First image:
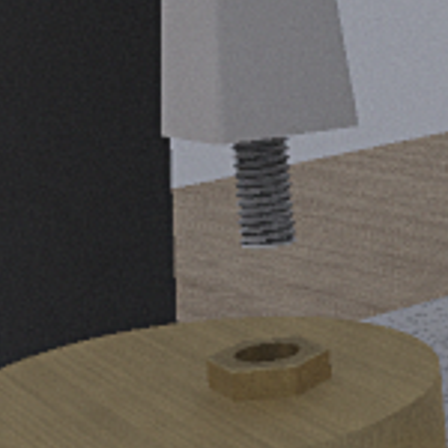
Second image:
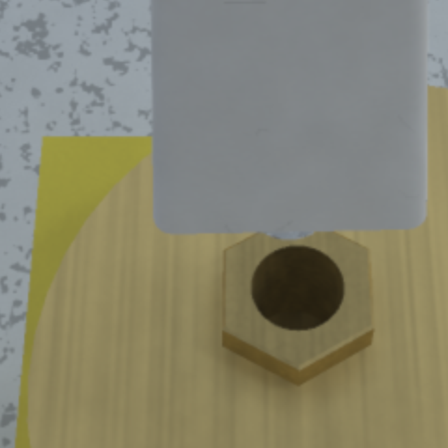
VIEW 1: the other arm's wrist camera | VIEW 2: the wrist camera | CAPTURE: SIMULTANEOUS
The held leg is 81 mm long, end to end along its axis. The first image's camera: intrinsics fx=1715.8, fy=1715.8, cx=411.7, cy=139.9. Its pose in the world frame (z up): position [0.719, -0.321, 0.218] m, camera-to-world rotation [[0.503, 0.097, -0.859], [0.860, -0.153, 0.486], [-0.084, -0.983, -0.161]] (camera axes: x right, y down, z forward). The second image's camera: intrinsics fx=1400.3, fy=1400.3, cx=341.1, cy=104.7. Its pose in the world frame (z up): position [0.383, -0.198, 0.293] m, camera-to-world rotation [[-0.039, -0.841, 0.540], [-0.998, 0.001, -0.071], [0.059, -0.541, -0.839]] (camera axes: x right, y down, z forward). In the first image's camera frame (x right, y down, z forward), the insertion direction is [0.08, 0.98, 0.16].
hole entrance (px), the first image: (267, 352)
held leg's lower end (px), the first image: (268, 244)
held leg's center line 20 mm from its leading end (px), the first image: (258, 128)
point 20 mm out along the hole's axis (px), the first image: (255, 239)
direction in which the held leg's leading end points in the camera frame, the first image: [0.08, 0.99, 0.12]
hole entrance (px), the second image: (297, 287)
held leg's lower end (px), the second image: (288, 202)
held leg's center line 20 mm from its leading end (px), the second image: (288, 111)
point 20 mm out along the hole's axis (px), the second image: (303, 209)
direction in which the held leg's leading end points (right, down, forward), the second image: [-0.03, 0.51, 0.86]
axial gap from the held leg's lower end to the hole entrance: 18.9 mm
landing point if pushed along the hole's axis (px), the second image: (284, 276)
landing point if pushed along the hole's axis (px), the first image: (279, 352)
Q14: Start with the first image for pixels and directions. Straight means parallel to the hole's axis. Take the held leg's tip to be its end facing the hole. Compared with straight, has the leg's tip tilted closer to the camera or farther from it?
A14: Closer to the camera.
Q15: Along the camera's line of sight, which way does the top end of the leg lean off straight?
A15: Away from the camera
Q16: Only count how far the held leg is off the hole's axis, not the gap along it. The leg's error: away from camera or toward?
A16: Toward the camera.
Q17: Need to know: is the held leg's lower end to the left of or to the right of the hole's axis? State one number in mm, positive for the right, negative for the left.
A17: 2.1
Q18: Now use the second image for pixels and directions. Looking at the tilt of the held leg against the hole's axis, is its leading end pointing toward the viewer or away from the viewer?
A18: away
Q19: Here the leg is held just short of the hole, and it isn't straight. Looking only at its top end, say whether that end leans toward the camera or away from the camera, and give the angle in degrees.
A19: Toward the camera, 2°
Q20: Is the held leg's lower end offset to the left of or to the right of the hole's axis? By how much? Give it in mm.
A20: 1.7 mm left
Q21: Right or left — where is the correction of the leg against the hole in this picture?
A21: Right
